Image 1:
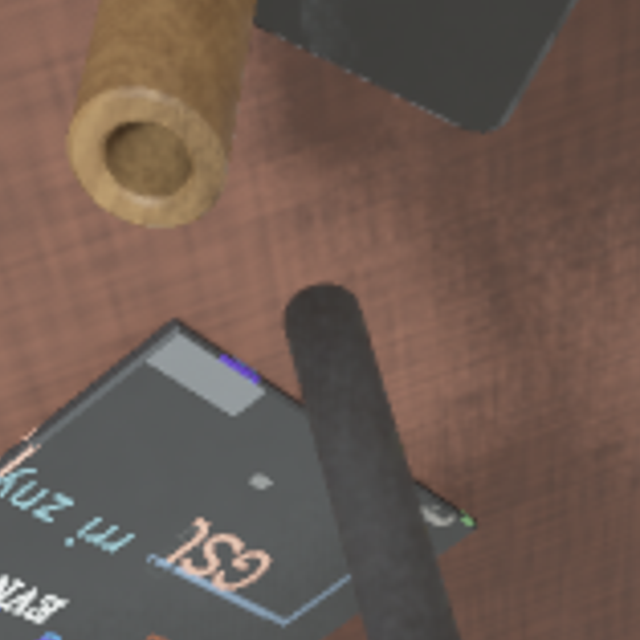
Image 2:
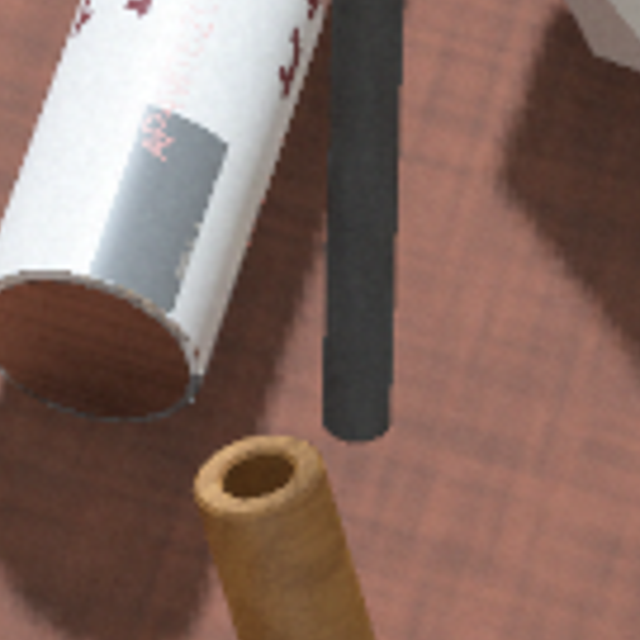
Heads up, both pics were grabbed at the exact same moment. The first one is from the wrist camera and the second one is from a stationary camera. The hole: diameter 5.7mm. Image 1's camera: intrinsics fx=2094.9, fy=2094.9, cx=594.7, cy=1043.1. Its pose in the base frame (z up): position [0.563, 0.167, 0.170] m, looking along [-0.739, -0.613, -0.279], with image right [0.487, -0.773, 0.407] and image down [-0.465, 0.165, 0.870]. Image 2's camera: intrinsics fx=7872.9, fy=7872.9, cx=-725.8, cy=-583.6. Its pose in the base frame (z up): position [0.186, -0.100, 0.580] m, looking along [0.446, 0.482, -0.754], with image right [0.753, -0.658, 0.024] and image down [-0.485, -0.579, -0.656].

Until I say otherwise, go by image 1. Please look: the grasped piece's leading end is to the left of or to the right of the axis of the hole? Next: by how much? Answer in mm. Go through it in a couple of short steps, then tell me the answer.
Leading end at (321,314), hole at (146,163)
Gap along the axis ≈ 8.6 mm
Pushed straight in, it lands at (331,231)
Its miss has a component of 193.6 px to the right
Scale that way ≈ 15.49 px/mm
Offset = 193.6 / 15.49 = 12.5 mm
Final answer: Right, 12.5 mm
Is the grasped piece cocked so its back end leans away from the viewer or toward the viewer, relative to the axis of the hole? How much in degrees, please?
Toward, 5°
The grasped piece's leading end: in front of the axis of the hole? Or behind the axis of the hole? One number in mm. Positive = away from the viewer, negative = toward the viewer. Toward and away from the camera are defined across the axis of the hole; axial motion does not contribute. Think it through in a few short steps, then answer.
Image 1: leading end at (321,314), hole at (146,163)
Image 2: leading end at (356,424), hole at (257,473)
Let g be the gap along the axis, d the offset away from image 1's camera, and s the offset to the right in image 1
s ≈ 12.5 mm
In image 1 it looks 5.7 mm out along the axis: 0.59 g + 0.8 d - 0.06 s = 5.7
In image 2 it looks 1.5 mm out along the axis: 0.82 g - 0.43 d - 0.38 s = 1.5
Solving: g = 8.5 mm, d = 1.8 mm
Final answer: 1.8
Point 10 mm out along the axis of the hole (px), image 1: (126,262)
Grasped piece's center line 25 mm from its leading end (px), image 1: (397,580)
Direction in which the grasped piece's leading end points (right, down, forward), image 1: [-0.25, -0.81, 0.53]
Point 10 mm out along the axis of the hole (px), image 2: (226,369)
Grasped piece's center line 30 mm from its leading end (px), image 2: (365,107)
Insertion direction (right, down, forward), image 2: [0.29, 0.85, 0.43]
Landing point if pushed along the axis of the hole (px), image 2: (382,513)
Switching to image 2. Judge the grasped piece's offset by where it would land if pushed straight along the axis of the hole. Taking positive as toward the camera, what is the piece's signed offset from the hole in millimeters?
+9.5 mm
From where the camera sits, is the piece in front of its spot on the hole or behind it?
in front
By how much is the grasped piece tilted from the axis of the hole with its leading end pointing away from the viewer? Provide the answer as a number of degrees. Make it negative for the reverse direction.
6
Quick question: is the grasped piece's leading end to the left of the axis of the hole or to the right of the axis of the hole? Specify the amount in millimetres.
Right, 8.3 mm
